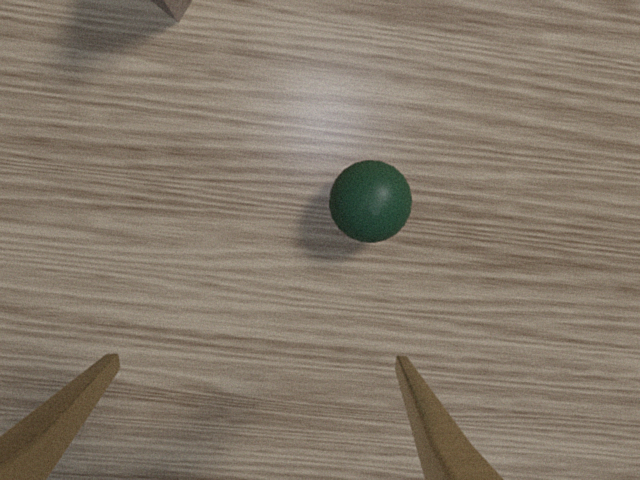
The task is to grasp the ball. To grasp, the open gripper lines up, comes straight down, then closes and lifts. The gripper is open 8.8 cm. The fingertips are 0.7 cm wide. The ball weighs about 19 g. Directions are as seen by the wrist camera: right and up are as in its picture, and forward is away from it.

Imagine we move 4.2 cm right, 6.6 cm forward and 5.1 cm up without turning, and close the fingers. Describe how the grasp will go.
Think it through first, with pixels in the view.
Open fingertips: (275, 213) and (459, 216)
Their height above the table: 2.2 cm
Way in: clear.
The fingers overlap it by 1.7 cm from their tips.
Width at the pads: 3.7 cm
Once gripped, the pads press on it about 15° from head-on.
Weight: about 19 g
Center of mass: (370, 201), 0.6 cm horizontally from the middle of where it's gripped
The pads can hold that.
Answer: It's held firmly, and lifts cleanly.

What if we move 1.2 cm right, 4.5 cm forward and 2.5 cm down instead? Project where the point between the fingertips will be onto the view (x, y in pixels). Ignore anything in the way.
(301, 388)

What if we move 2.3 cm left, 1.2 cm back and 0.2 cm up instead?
(173, 367)

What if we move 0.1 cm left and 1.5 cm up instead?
(254, 314)

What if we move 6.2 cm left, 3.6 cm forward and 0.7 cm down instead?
(117, 352)

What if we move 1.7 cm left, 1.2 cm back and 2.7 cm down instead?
(193, 466)

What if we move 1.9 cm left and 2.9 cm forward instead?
(220, 340)

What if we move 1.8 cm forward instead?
(265, 347)
